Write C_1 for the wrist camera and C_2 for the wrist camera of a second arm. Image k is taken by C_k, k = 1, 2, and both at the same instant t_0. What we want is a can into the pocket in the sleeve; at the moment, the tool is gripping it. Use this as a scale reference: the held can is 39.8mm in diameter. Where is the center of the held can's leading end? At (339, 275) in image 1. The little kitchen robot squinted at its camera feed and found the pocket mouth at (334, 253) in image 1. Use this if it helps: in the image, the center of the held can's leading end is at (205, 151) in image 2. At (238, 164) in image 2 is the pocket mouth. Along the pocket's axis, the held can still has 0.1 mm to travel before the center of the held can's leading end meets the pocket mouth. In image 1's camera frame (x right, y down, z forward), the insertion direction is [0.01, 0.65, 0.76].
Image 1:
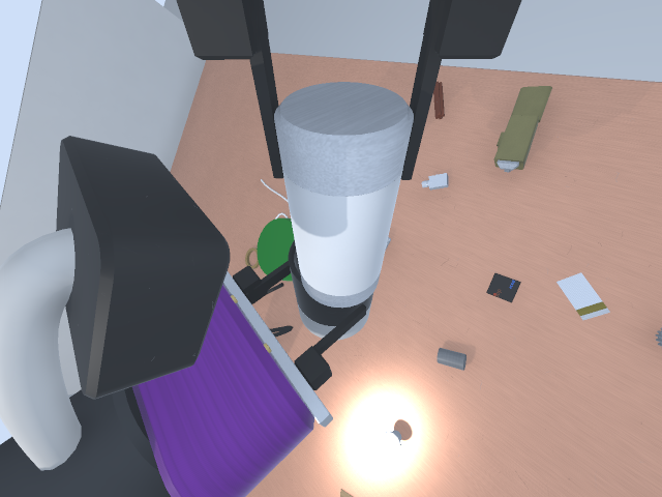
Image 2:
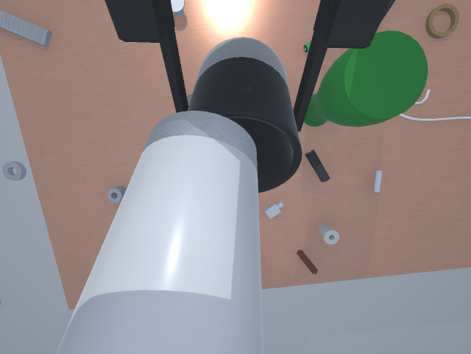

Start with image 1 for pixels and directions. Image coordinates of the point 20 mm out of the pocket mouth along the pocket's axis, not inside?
(333, 227)
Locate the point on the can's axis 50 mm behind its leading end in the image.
(341, 199)
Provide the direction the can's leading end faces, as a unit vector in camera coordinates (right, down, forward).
[0.01, 0.65, 0.76]
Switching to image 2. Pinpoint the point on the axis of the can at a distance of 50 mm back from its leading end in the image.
(177, 308)
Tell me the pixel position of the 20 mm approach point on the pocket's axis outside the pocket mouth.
(236, 207)
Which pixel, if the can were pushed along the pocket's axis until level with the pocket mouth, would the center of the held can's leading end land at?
(205, 151)
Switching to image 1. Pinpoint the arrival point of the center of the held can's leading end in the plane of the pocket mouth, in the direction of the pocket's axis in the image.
(339, 275)
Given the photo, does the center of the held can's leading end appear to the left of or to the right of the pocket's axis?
right
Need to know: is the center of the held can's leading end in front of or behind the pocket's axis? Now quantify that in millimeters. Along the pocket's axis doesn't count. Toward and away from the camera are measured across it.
in front, 14.6 mm
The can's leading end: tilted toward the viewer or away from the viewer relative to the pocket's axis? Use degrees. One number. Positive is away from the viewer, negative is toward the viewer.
0
